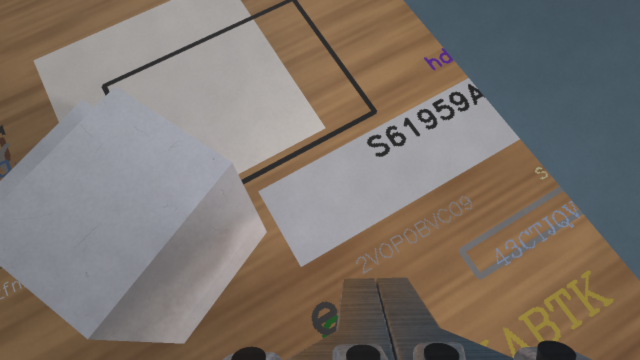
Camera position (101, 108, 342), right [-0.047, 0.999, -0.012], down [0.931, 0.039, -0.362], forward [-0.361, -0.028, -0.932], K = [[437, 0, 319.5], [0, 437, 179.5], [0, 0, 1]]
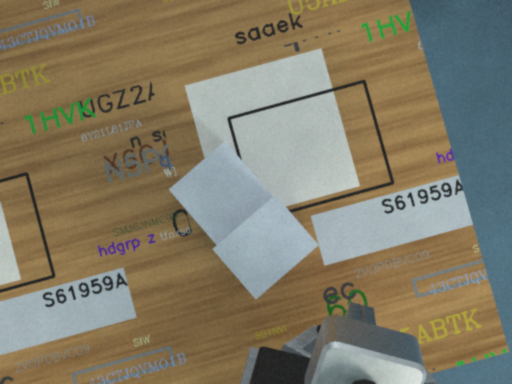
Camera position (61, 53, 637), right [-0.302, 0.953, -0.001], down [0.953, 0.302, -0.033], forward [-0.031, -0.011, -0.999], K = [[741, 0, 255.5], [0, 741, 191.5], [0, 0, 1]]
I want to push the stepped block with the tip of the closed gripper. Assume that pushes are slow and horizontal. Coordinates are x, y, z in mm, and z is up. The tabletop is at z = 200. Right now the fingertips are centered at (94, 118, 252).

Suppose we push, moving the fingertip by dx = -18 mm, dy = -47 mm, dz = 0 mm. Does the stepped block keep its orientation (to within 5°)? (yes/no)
yes

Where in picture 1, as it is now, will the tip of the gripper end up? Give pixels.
(157, 217)

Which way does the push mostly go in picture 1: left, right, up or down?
left

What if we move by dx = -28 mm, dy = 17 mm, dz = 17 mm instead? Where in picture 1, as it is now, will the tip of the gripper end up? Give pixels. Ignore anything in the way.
(479, 151)
